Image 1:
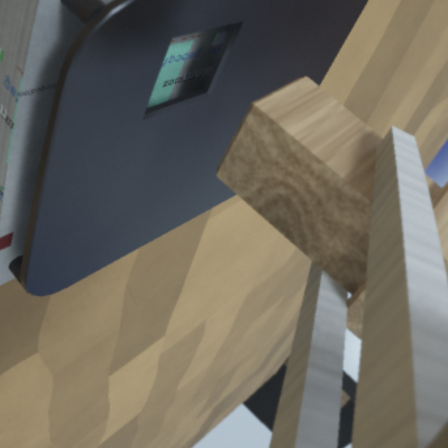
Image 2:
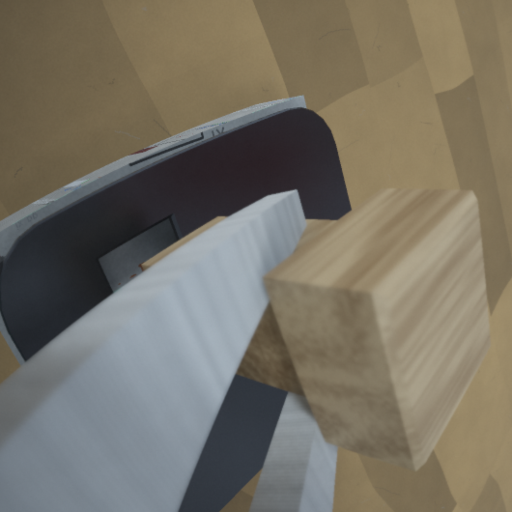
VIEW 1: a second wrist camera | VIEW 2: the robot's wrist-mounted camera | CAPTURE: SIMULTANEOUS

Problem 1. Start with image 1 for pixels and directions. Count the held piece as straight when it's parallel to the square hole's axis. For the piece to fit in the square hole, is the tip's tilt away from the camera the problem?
No
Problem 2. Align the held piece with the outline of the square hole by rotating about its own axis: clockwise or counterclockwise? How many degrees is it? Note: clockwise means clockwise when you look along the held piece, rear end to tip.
0°
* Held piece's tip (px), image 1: (258, 122)
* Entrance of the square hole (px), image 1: (193, 69)
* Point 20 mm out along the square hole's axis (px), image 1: (260, 131)
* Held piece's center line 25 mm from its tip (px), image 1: (356, 205)
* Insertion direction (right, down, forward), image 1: [-0.71, -0.66, 0.24]
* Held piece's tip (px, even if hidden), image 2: (195, 283)
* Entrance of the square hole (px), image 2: (153, 277)
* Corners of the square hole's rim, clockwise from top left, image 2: (99, 259), (172, 217), (202, 292), (137, 338)
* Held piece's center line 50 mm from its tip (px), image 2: (442, 326)
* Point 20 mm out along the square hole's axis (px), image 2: (199, 290)
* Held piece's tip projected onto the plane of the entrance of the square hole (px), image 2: (154, 272)
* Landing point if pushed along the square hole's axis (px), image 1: (196, 65)
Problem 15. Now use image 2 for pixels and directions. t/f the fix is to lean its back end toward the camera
true
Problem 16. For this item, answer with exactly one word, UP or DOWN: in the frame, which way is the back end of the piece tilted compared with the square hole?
UP
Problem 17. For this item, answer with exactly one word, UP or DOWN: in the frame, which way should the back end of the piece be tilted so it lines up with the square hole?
DOWN
